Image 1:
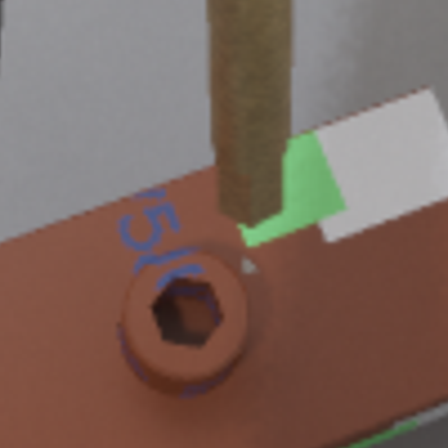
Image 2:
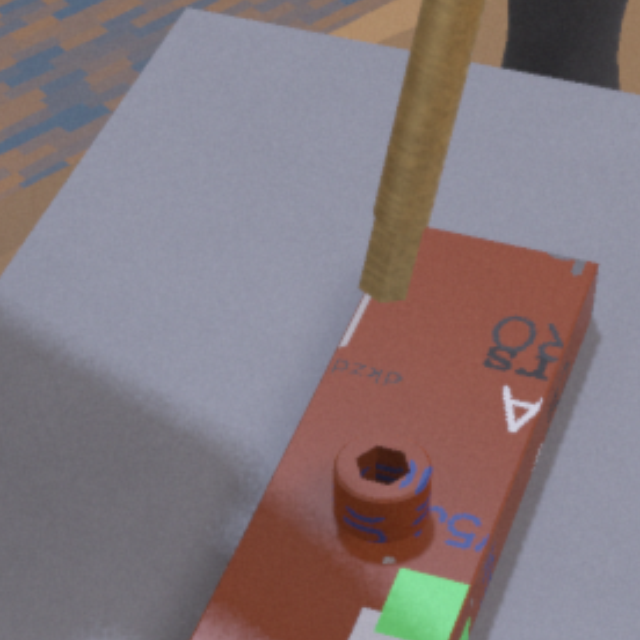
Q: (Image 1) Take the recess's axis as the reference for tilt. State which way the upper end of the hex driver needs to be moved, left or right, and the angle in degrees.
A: Right, 5 degrees

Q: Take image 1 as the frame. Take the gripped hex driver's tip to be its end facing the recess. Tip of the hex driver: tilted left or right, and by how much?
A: Right by 5°

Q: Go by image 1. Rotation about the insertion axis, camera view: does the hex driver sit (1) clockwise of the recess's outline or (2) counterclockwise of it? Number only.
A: 1

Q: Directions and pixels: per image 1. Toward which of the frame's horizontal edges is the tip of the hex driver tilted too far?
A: Toward the bottom edge

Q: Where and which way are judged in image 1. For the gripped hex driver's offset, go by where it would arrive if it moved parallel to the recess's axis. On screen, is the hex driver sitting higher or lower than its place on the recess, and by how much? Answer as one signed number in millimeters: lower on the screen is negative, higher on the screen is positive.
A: +2 mm

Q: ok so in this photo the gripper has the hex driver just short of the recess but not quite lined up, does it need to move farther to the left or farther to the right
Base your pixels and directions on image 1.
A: farther to the left

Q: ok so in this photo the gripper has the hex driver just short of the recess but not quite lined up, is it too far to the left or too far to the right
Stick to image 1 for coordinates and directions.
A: too far to the right
